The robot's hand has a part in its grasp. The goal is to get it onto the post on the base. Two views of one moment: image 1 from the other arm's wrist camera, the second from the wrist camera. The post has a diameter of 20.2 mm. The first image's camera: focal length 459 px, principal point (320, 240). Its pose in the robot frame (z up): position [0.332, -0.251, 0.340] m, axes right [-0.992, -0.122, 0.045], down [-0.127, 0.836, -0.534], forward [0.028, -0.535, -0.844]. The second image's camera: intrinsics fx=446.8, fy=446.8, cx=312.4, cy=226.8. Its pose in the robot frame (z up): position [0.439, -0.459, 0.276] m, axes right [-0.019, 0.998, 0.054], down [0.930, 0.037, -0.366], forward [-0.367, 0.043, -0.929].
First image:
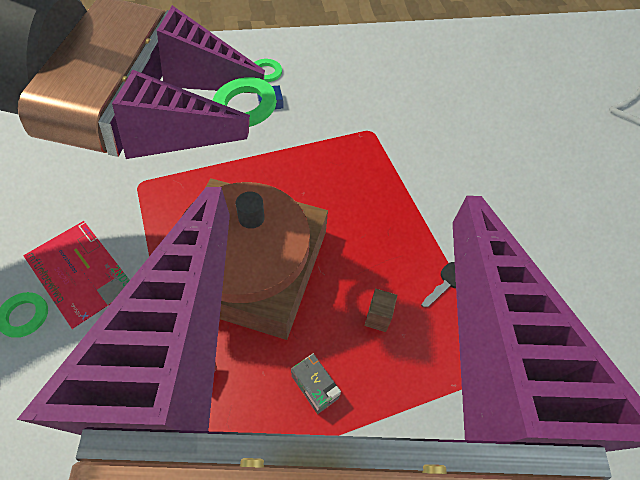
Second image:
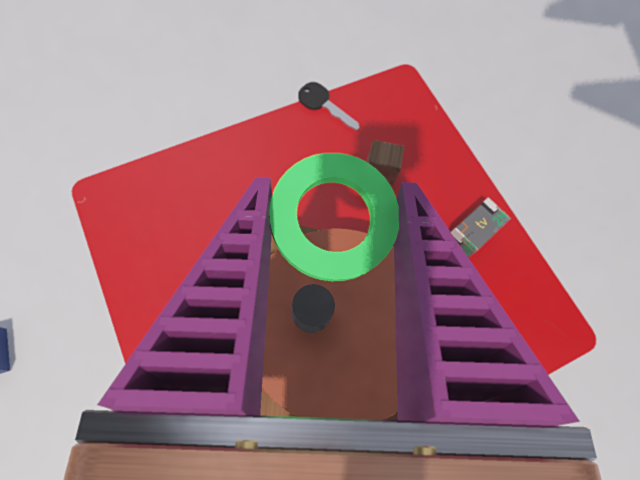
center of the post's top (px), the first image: (249, 202)
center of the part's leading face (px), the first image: (245, 105)
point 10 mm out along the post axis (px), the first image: (248, 193)
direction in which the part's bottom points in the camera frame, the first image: [0.09, 0.51, 0.86]
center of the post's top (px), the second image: (313, 305)
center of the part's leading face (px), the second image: (333, 218)
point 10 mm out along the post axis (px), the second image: (314, 300)
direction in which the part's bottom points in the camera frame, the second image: [-0.09, 0.24, 0.97]
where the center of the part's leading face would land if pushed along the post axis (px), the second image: (314, 293)
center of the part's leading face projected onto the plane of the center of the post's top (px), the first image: (256, 203)

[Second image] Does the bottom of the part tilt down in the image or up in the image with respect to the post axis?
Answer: up

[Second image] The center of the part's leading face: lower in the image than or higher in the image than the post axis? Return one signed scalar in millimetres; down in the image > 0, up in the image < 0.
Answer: -5.7

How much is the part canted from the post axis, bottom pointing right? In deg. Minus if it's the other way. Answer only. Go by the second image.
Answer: -2

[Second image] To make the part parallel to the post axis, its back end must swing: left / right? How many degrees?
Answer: left, 2 degrees

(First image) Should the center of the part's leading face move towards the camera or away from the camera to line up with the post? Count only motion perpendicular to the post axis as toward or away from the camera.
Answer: away

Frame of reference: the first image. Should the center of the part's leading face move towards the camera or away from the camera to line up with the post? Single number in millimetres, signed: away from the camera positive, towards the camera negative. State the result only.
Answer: 2.0
